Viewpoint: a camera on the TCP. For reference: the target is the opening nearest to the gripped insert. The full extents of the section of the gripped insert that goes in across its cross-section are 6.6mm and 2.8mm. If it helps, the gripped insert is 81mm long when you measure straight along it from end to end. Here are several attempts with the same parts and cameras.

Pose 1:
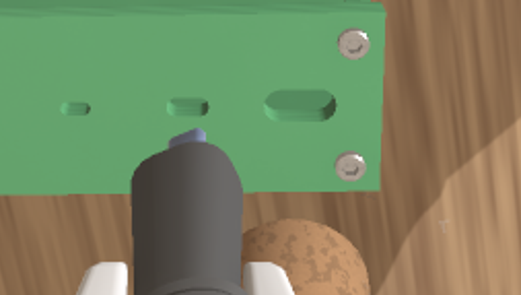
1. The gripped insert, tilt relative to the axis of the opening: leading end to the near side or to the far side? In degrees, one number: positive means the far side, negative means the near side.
1

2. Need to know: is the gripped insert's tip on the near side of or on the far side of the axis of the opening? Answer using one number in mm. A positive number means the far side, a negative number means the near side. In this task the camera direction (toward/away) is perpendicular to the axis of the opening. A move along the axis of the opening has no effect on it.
-1.4

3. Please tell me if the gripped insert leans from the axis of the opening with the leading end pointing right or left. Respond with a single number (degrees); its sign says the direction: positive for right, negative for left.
-1

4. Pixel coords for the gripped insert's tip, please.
[186, 139]

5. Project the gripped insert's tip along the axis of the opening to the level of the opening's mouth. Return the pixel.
[187, 99]

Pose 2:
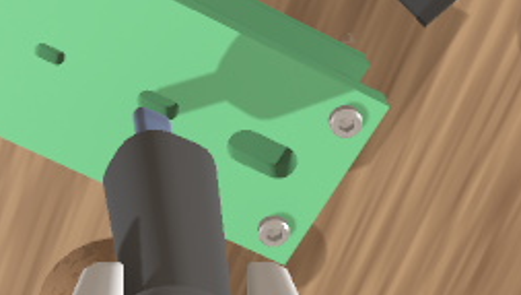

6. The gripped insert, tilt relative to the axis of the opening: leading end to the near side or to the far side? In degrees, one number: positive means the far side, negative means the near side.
-4

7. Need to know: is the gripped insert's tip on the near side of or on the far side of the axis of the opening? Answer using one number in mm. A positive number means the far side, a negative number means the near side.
0.6

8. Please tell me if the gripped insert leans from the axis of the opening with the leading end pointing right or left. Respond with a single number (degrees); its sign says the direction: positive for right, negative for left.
-4

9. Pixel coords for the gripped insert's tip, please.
[151, 118]

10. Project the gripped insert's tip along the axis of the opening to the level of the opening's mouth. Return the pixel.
[151, 108]
